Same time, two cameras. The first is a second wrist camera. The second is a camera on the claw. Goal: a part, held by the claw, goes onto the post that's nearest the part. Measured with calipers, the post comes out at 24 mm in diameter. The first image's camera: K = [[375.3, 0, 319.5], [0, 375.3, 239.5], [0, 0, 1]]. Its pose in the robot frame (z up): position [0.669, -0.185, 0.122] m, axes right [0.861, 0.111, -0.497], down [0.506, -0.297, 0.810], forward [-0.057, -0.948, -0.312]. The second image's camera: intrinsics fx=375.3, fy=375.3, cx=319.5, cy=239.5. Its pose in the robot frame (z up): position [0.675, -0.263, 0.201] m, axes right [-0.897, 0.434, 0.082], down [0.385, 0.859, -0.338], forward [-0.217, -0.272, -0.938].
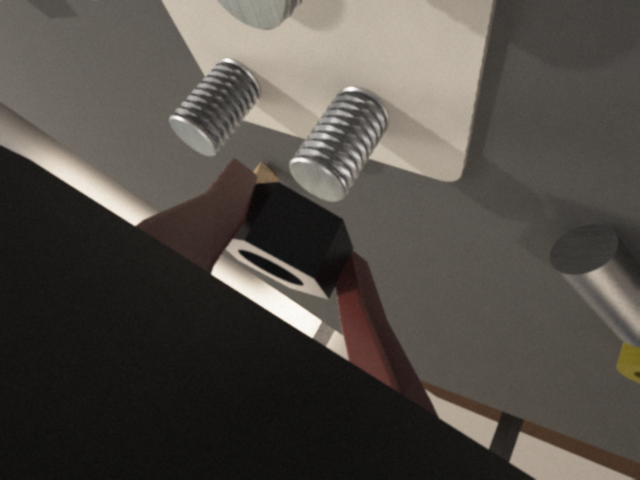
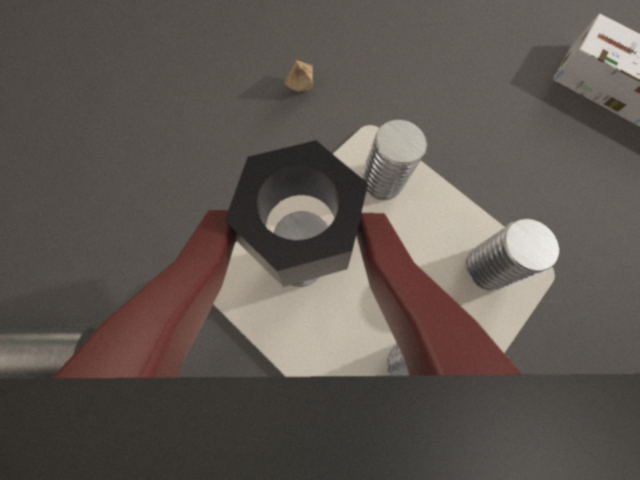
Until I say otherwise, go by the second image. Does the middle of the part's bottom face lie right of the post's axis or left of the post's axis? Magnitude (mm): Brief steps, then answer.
Leading end at x=300, y=226, post at x=302, y=237
Gap along the axis ≈ 14.8 mm
Pushed straight on, it lands at x=299, y=240
Its miss has a component of 2.8 px left
Scale that way ≈ 2.59 px/mm
Offset = 2.8 / 2.59 = 1.1 mm
Answer: 1.1 mm left

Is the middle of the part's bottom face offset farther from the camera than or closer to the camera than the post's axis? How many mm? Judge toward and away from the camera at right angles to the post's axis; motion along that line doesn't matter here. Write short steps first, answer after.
The second image: leading end at x=300, y=226, post at x=302, y=237
The first image: leading end at x=299, y=216, post at x=315, y=182
Let g be the gap along the axis, d the offset away from the second image's camera, and s the offset to the right in the second image
s ≈ -1.1 mm
In the second image it looks 3.6 mm out along the axis: 0.35 g + 0.94 d + 0.01 s = 3.6
In the first image it looks 12.9 mm out along the axis: 0.9 g + 0.4 d - 0.15 s = 12.9
Solving: g = 14.9 mm, d = -1.7 mm
Answer: 1.7 mm closer

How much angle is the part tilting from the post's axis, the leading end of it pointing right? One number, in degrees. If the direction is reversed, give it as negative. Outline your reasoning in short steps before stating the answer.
Leading end at x=300, y=226
20 mm back along its center line: x=297, y=202
If it were straight, that would be at x=303, y=202
The difference has a component of 5.2 px left
At about 3.35 px/mm, that's 5.2 / 3.35 = 1.6 mm
Its back end leans asin(1.6 / 20) = 5° that way, so its leading end points right
Answer: 5

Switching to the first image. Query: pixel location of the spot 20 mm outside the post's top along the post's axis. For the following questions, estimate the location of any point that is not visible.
x=286, y=226

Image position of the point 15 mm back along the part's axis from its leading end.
x=278, y=254

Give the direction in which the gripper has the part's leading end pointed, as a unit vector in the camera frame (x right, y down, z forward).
[0.44, -0.85, 0.28]

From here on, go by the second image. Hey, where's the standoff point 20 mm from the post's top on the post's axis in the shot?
x=304, y=217

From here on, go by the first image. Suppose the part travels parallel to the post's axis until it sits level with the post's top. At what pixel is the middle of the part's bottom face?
x=320, y=183

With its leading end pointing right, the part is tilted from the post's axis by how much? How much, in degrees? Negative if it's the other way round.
-4

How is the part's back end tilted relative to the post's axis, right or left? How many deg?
4° right

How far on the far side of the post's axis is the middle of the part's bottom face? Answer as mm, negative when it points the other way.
-1.1

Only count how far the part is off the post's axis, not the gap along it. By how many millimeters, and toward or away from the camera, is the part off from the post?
1.1 mm toward the camera.
